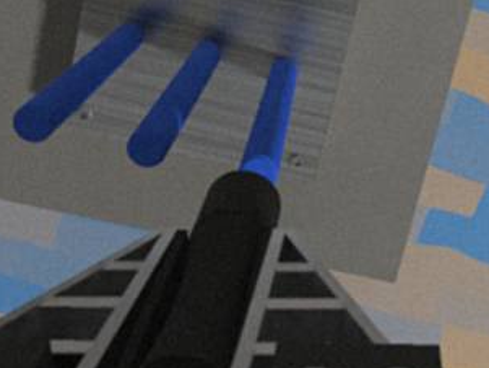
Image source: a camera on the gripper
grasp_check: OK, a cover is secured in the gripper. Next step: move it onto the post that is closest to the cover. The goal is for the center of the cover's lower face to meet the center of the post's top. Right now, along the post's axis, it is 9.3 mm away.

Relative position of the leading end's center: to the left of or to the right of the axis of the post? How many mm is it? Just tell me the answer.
left, 1.1 mm
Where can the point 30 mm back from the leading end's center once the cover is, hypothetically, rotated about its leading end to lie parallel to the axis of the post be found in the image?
(215, 307)
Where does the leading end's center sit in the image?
(243, 203)
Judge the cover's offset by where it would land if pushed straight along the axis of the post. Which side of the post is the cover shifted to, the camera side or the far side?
The far side, 1.4 mm.
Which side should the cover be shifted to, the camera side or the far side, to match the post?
The camera side, 1.4 mm.
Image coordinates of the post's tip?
(257, 174)
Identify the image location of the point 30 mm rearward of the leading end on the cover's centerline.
(207, 320)
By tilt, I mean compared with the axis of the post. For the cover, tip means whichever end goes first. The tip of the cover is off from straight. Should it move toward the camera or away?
away
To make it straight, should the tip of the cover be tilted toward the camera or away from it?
The tip should be tilted 4° away from the camera.
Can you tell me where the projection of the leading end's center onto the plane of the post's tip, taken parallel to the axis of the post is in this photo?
(250, 180)
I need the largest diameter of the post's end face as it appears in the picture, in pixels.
33 px
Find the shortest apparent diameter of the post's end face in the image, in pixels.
31 px
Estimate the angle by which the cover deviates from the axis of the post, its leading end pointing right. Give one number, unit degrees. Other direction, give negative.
1
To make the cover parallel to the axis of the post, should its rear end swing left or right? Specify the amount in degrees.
right, 1°
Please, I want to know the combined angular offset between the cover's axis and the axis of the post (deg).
4°
